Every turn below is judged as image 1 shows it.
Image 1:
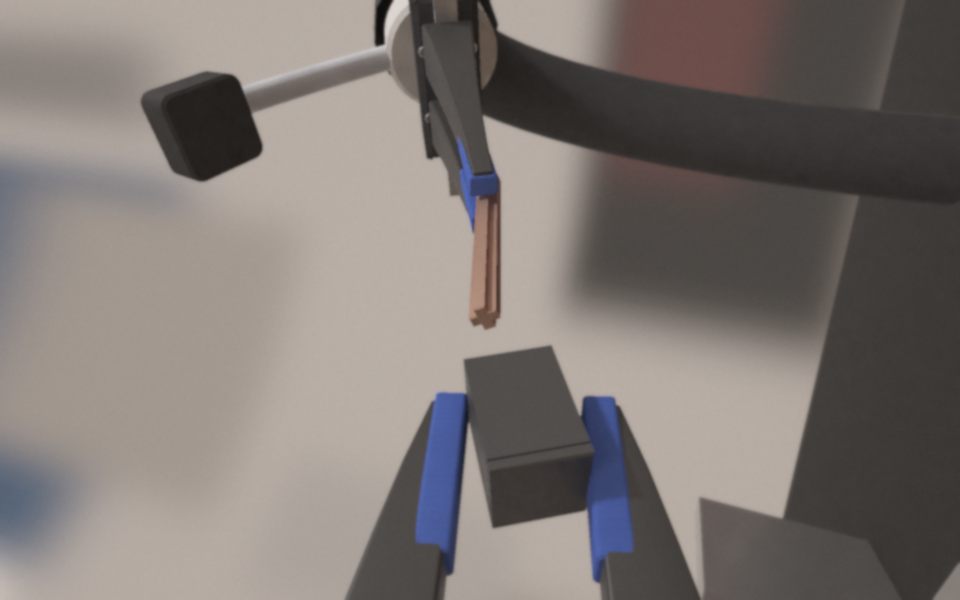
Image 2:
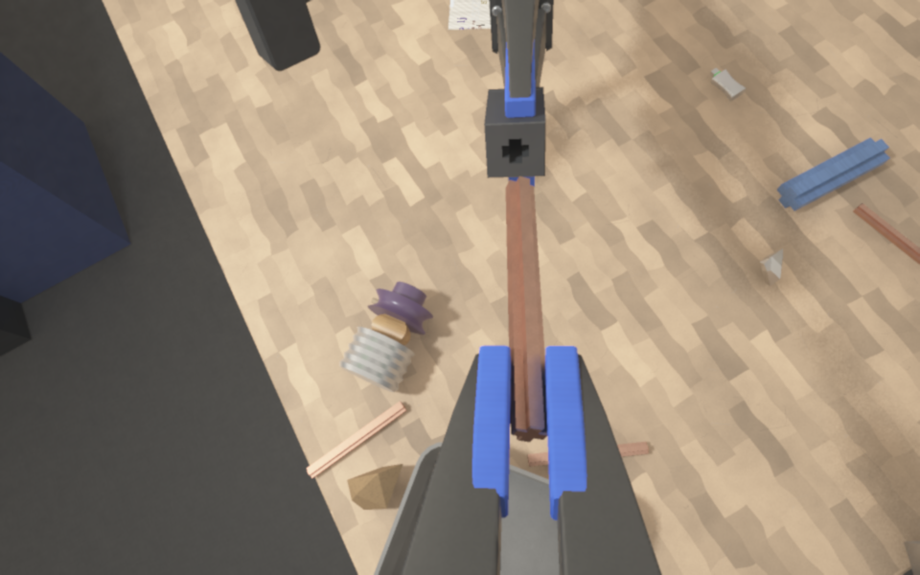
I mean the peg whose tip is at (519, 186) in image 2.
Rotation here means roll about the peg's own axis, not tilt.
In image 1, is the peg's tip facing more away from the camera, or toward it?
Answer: toward
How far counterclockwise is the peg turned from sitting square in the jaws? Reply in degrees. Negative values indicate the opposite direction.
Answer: 22
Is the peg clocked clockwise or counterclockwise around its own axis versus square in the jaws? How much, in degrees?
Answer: counterclockwise, 22°
